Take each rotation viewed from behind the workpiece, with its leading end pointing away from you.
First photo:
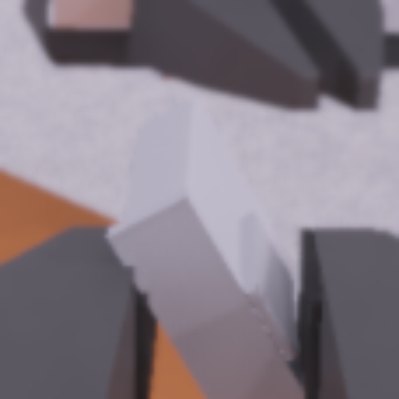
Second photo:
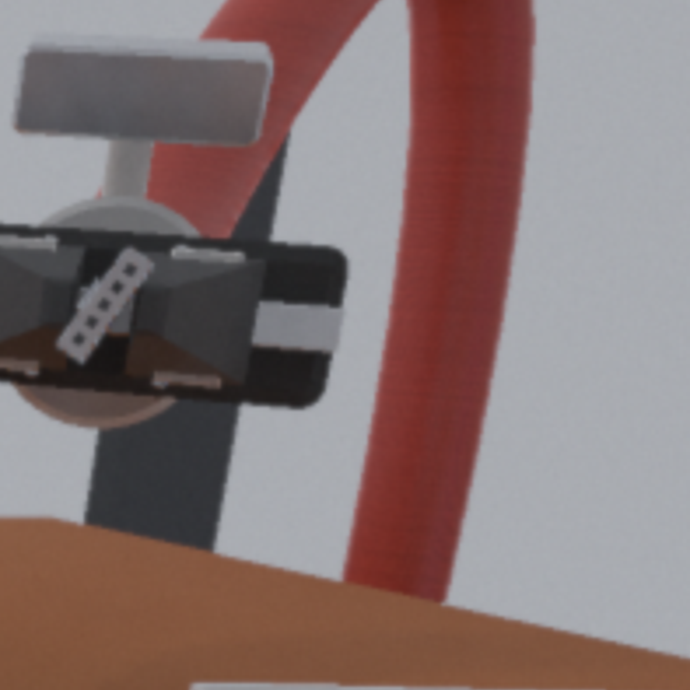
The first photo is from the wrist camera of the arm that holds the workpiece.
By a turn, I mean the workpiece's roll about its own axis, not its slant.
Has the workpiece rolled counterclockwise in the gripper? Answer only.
Yes
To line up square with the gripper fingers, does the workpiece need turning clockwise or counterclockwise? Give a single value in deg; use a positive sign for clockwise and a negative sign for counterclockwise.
+29.3
